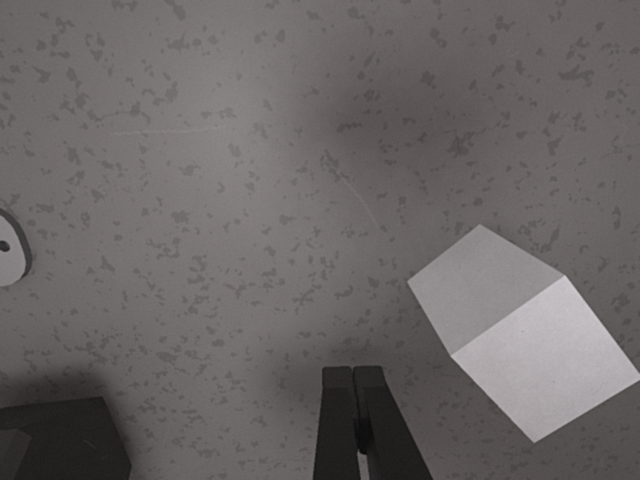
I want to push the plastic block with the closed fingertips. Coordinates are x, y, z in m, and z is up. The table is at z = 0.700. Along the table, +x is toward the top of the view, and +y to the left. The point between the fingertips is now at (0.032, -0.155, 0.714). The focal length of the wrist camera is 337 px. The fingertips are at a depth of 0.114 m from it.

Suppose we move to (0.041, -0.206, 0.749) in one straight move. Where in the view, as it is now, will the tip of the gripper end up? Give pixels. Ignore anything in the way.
(588, 459)

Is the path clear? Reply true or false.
false
